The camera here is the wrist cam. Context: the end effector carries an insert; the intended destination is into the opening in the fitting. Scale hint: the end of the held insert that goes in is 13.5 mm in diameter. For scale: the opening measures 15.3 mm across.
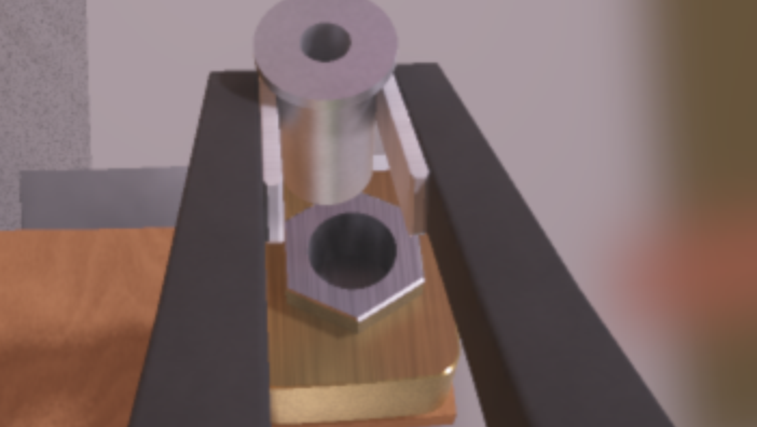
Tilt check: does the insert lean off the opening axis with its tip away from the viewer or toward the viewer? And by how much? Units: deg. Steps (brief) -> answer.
If it were straight, the insert would be seen about 33° from end-on
It's seen about 33° from end-on
Its tail end leans 33 - 33 = 0°
So: 0 degrees

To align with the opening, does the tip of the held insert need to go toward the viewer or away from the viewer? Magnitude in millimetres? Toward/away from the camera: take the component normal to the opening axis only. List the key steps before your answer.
Tip at (326, 165), opening at (352, 250)
Gap along the axis ≈ 30.6 mm
Pushed straight in, it lands at (327, 262)
Its miss has a component of 12.4 px toward the viewer
Scale that way ≈ 5.11 px/mm
Offset = 12.4 / 5.11 = 2.4 mm
So: 2.4 mm away

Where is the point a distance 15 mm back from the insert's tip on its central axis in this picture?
(326, 105)

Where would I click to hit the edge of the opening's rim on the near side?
(352, 289)

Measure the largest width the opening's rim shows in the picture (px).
89

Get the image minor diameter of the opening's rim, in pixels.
77

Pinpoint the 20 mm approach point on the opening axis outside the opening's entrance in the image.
(354, 189)

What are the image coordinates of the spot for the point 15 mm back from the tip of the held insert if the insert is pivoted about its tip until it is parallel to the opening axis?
(326, 105)
